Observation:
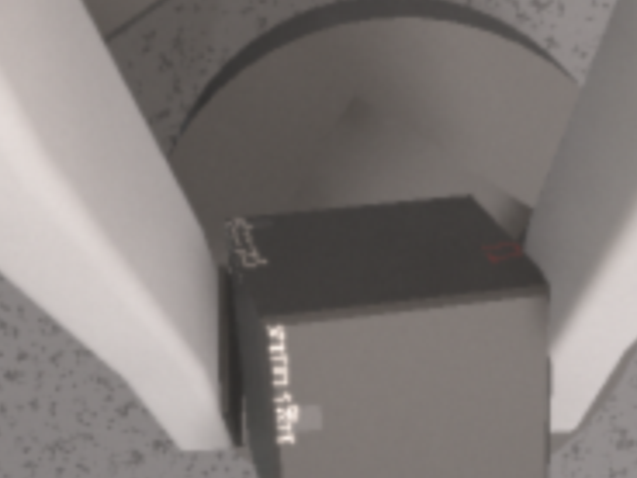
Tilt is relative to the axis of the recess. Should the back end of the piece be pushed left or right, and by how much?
Left, 9.4°

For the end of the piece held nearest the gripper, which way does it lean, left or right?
right

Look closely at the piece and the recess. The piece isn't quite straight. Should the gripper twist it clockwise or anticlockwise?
clockwise

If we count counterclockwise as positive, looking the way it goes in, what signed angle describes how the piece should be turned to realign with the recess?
-35.0°

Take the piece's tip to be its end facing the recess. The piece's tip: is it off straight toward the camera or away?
Toward, by 2.0°.

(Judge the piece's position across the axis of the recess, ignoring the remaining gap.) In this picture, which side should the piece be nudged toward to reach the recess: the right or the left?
It should be nudged toward the right.

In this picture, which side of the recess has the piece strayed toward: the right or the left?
It has strayed toward the left.

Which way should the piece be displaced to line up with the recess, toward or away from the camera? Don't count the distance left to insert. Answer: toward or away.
away
